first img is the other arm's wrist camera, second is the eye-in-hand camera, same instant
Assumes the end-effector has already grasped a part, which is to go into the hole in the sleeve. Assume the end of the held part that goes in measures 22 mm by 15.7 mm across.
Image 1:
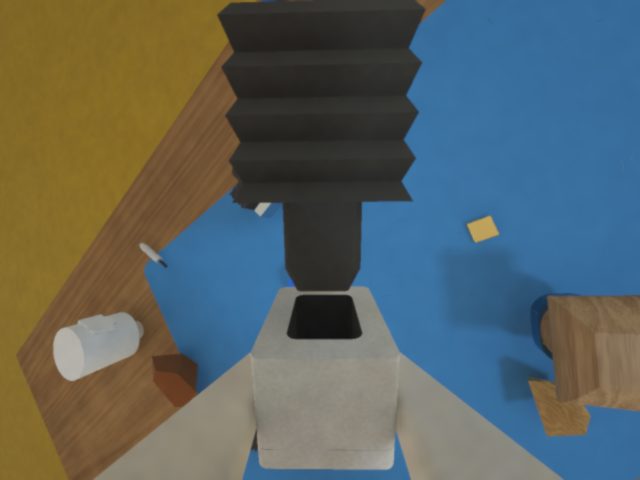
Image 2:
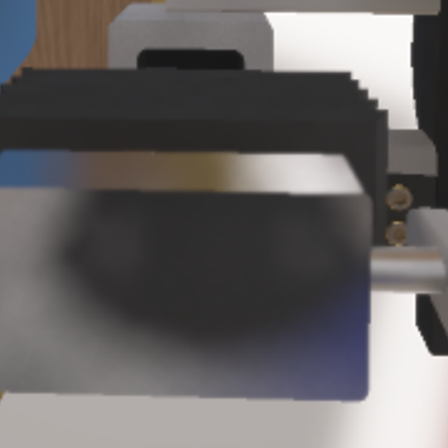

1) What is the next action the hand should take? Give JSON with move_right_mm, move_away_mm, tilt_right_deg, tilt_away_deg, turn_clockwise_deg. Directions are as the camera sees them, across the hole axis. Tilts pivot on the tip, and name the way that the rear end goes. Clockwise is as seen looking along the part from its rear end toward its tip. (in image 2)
{"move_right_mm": -0.1, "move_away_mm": -0.2, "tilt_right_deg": 0, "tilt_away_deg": 0, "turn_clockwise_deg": 0}
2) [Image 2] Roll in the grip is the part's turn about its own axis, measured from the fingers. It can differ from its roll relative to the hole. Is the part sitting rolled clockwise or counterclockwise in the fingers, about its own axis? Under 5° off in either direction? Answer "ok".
ok
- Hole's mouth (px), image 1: [324, 312]
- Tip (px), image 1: [322, 278]
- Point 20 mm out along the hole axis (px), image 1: [323, 236]
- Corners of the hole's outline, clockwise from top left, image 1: [296, 294], [351, 294], [364, 339], [284, 339]
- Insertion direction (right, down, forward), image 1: [0.02, 0.98, 0.19]
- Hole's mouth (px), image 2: [190, 87]
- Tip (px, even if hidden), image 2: [189, 101]
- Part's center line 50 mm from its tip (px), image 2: [173, 230]
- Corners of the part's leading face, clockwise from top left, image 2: [148, 72], [231, 73], [230, 131], [147, 130]
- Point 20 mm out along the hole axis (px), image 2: [186, 118]
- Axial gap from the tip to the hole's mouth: 9.3 mm
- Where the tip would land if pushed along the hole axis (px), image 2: [190, 88]
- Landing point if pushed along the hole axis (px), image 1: [323, 313]
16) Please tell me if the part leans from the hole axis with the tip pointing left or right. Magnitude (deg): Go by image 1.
0°
